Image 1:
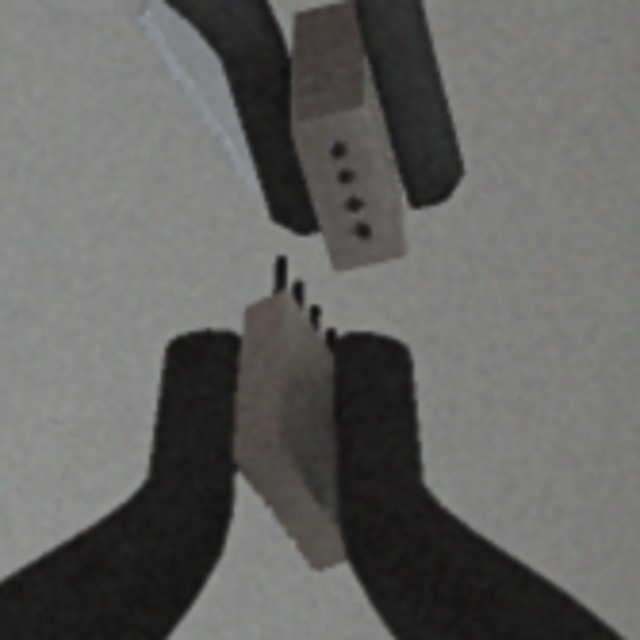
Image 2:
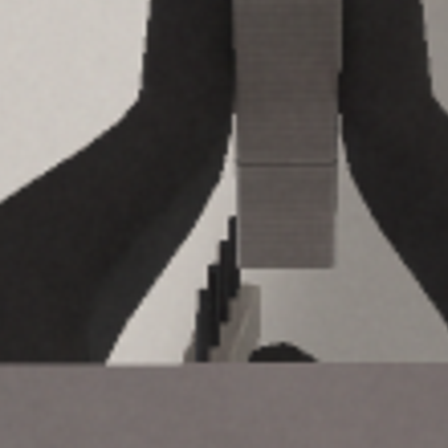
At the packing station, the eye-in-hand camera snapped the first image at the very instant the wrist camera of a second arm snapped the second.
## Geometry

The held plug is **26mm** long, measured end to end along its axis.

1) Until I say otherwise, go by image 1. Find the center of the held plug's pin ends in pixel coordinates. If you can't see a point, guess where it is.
[306, 297]
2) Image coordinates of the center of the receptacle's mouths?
[350, 191]
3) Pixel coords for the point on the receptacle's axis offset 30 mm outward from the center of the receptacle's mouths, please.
[360, 399]
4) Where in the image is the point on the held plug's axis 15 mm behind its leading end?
[301, 413]
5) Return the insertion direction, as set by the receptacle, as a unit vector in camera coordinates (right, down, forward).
[0.00, -0.47, 0.88]
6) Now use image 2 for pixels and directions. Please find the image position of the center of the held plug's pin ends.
[219, 256]
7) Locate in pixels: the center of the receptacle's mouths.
[286, 198]
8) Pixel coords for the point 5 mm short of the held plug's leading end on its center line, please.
[218, 308]
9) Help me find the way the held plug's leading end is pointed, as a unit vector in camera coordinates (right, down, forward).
[0.05, -0.87, -0.49]
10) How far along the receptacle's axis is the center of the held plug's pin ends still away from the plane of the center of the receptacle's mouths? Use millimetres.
8.3 mm
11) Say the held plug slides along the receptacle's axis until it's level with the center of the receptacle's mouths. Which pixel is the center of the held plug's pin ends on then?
[217, 162]
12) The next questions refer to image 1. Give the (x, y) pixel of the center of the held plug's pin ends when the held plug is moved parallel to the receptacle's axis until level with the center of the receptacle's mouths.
[306, 245]
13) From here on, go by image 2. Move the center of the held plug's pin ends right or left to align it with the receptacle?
right
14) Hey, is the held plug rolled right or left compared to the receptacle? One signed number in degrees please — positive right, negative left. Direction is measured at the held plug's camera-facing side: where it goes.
-15
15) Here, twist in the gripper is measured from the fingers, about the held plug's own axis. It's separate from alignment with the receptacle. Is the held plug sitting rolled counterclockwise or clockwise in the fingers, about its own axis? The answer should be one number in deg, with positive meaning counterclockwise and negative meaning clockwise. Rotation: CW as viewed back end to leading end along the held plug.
31
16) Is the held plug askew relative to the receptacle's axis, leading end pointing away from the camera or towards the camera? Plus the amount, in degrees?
2° towards
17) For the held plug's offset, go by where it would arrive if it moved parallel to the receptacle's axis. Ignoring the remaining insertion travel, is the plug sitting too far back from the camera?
Yes.
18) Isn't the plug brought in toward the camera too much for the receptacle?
No
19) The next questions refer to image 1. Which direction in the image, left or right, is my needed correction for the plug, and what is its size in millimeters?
Right, 3.7 mm
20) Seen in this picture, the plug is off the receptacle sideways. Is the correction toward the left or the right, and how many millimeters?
Toward the right, 3.7 mm
